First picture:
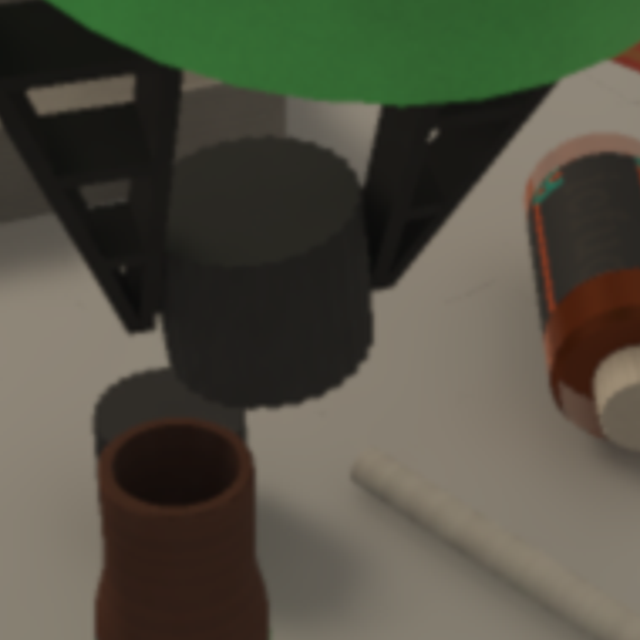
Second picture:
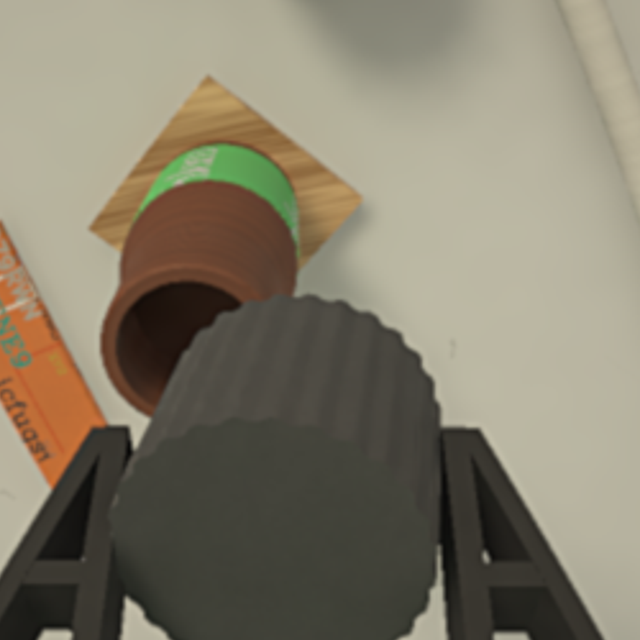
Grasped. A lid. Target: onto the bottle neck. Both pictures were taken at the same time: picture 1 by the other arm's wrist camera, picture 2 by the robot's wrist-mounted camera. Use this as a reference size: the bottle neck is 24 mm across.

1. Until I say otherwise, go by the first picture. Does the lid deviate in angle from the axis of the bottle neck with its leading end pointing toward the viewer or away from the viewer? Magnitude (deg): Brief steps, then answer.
If it were straight, the lid would be seen about 54° from end-on
It's seen about 50° from end-on
Its back end leans 54 - 50 = 4° toward the viewer, so its leading end points away from the viewer
Answer: 4° away
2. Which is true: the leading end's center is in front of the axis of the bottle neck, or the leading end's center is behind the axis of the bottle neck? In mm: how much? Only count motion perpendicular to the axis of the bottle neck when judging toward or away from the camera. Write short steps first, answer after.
The first picture: leading end at (270, 339), bottle neck at (176, 464)
The second picture: leading end at (304, 418), bottle neck at (188, 350)
Let g be the gap along the axis, d the offset away from the first picture's camera, and s the offset to the right in the first picture
s ≈ 14.3 mm
In the first picture it looks 17.8 mm out along the axis: 0.77 g + 0.64 d - 0.02 s = 17.8
In the second picture it looks 4.4 mm out along the axis: 0.42 g - 0.91 d + 0.01 s = 4.4
Solving: g = 19.8 mm, d = 4.5 mm
Answer: 4.5 mm behind
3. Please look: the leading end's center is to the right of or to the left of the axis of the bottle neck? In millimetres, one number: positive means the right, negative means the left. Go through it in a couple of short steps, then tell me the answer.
Leading end at (270, 339), bottle neck at (176, 464)
Gap along the axis ≈ 19.8 mm
Pushed straight on, it lands at (269, 444)
Its miss has a component of 93.9 px to the right
Scale that way ≈ 6.56 px/mm
Offset = 93.9 / 6.56 = 14.3 mm
Answer: 14.3
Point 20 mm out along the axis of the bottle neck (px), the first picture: (172, 357)
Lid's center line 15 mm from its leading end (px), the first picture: (258, 258)
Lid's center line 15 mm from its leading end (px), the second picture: (285, 495)
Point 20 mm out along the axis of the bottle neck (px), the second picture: (171, 423)
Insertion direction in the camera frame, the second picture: [0.01, -0.55, 0.83]
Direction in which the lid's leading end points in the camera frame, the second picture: [0.14, -0.59, 0.80]
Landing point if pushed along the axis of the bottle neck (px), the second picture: (303, 346)
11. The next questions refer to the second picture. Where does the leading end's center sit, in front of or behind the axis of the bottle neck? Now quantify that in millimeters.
2.4 mm in front
